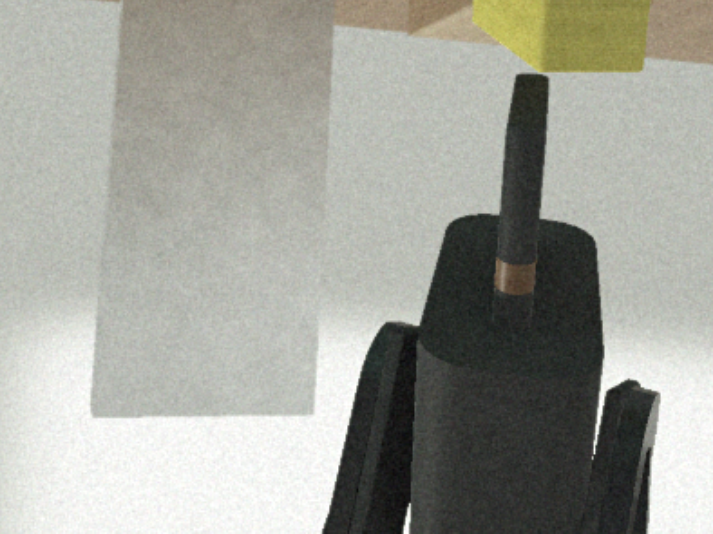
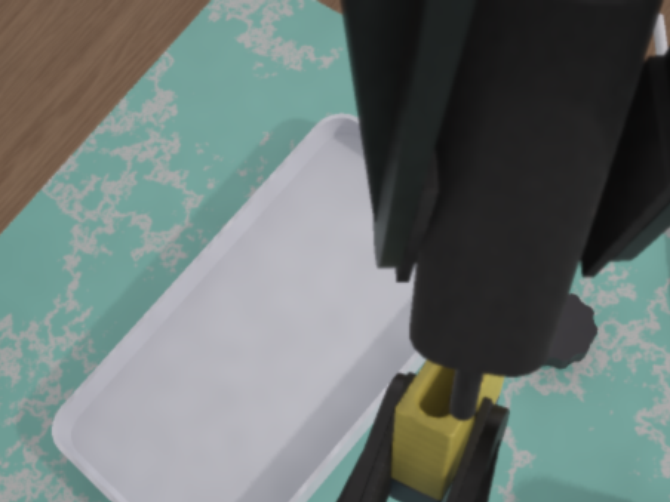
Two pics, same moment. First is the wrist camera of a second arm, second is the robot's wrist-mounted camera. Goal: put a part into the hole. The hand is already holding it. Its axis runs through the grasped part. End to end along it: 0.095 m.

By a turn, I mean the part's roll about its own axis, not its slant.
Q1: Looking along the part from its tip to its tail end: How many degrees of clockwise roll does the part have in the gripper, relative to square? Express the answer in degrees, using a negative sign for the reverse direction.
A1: -14.7
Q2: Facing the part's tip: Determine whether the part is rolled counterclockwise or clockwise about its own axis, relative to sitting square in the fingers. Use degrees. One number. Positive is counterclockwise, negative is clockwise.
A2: +14.7
